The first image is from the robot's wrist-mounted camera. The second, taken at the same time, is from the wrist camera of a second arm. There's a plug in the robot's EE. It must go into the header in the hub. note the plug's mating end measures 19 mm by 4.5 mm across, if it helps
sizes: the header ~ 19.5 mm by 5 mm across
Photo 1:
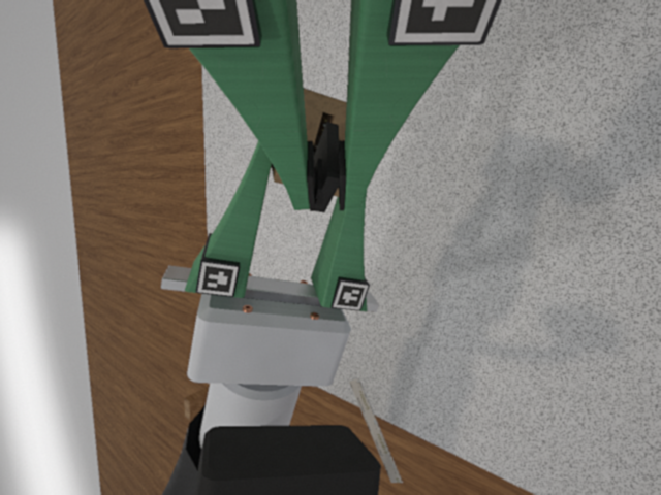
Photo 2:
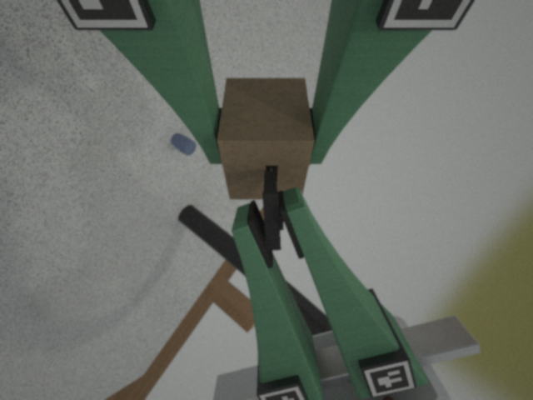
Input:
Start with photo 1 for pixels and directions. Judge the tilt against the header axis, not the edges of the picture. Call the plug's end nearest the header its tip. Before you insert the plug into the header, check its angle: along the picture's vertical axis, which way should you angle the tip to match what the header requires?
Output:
Down

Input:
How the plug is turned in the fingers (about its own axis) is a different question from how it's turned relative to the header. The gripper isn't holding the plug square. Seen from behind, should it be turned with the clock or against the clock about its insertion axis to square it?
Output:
It should be turned against the clock.

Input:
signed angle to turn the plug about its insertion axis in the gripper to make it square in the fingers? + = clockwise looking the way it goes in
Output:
-18°

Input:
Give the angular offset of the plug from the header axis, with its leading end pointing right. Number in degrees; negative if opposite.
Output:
9

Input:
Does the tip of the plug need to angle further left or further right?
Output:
Further left
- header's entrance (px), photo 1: (321, 137)
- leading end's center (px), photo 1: (325, 140)
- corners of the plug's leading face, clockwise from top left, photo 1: (326, 121), (338, 123), (323, 158), (313, 156)
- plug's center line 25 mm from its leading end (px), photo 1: (326, 190)
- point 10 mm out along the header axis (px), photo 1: (326, 142)
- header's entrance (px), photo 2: (271, 179)
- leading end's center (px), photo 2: (271, 192)
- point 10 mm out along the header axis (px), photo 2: (271, 199)
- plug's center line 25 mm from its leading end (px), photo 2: (271, 219)
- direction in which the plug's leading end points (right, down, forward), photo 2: [0.01, -0.38, 0.93]
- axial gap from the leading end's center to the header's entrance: 6.4 mm
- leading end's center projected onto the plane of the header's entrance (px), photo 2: (270, 179)
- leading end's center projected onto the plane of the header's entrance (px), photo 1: (322, 138)
